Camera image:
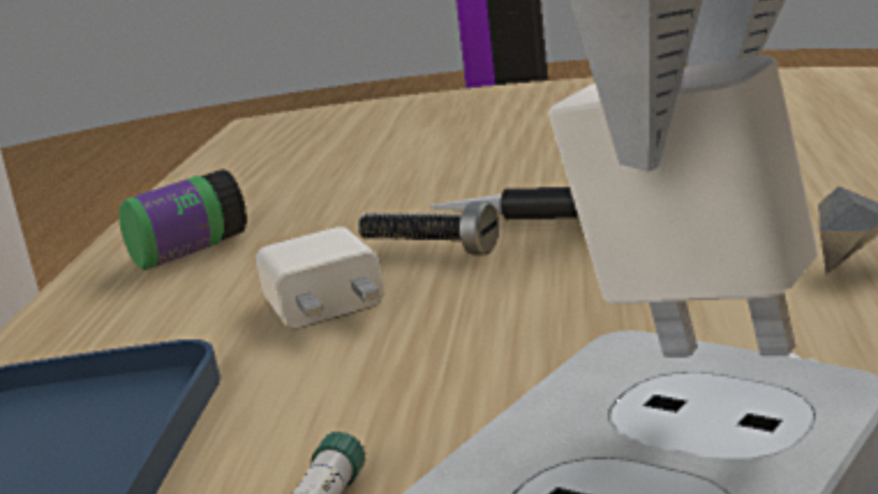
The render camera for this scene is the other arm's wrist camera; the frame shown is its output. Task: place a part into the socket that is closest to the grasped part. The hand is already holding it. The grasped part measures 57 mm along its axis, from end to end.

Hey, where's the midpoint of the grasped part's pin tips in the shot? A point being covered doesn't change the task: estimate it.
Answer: [728, 353]
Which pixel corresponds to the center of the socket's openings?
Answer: [711, 412]
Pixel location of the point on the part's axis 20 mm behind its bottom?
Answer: [706, 263]
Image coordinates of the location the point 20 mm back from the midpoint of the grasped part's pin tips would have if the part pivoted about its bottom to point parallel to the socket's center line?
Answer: [726, 261]
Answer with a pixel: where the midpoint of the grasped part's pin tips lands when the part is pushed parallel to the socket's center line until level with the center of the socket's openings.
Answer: [729, 416]
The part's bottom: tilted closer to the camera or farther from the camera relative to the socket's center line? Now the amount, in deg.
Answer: 1° closer
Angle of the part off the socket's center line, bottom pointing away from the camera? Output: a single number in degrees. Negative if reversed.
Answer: -1
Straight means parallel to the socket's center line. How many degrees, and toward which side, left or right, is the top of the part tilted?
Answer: 11 degrees, left
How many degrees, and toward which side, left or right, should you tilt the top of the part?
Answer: 11 degrees, right
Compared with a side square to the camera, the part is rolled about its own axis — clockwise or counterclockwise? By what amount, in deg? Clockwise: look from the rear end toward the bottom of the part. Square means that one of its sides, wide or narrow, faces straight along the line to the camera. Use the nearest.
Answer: 29° clockwise
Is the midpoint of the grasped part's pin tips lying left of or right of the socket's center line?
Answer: right
